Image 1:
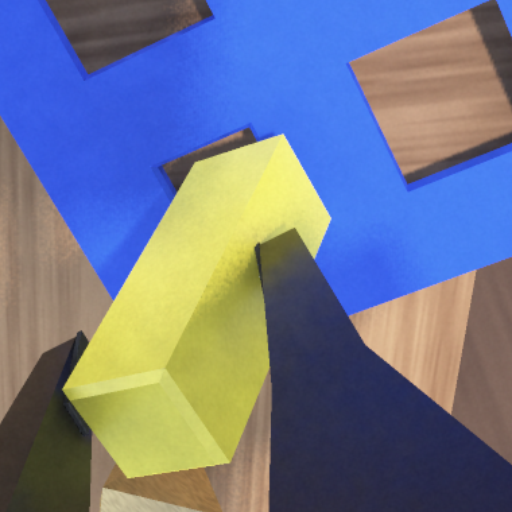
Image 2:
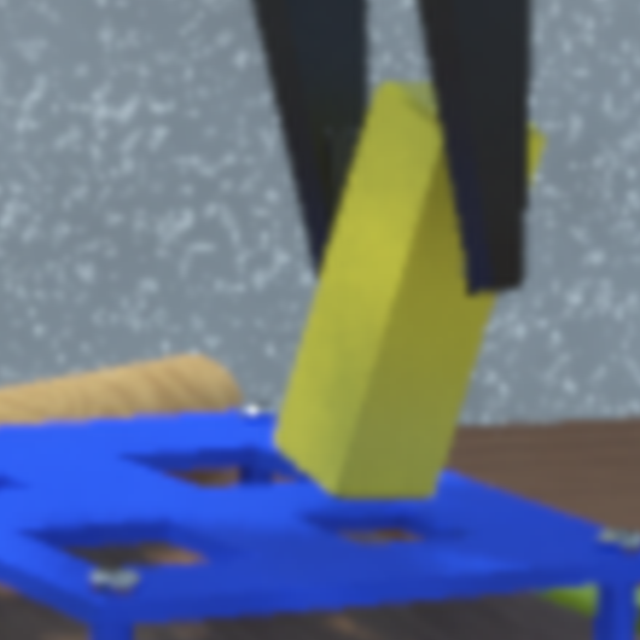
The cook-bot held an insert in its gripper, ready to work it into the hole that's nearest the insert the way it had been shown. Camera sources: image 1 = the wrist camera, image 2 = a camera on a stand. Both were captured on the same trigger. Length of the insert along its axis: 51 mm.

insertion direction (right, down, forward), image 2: [-0.03, 0.97, 0.23]
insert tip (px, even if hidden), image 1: [264, 186]
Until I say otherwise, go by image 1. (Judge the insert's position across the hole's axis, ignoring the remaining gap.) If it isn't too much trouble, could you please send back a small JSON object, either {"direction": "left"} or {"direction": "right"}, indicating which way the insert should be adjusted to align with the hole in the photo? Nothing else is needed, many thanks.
{"direction": "left"}
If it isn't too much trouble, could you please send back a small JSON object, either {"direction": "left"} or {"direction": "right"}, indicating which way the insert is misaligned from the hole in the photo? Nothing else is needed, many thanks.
{"direction": "right"}
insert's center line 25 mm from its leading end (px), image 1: [212, 291]
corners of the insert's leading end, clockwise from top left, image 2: [280, 453], [365, 454], [420, 500], [334, 499]
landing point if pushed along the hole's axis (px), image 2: [347, 513]
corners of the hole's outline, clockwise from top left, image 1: [156, 168], [248, 128], [294, 216], [204, 252]
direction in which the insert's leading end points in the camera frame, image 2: [-0.21, 0.89, 0.41]
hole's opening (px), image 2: [381, 525]
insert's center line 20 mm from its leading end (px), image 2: [393, 334]
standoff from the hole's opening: 4.8 mm
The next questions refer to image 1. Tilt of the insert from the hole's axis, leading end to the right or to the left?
right
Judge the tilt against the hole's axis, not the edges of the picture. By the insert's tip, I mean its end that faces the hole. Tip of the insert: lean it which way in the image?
Left
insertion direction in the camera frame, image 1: [0.15, -0.48, 0.86]
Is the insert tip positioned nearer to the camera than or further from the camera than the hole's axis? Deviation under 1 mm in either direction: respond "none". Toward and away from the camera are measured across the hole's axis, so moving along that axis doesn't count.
nearer
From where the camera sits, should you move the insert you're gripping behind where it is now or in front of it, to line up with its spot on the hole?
Behind
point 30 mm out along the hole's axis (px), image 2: [398, 291]
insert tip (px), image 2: [350, 476]
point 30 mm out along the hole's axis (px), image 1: [199, 288]
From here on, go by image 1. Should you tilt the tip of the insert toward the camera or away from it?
away
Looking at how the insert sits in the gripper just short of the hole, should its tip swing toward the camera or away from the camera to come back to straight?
Its tip should swing 13° away from the camera.
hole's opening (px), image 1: [225, 192]
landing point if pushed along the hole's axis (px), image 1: [267, 173]
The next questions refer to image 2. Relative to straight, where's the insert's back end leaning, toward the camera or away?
It's leaning toward the camera.
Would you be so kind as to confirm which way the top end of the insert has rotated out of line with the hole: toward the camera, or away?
Toward
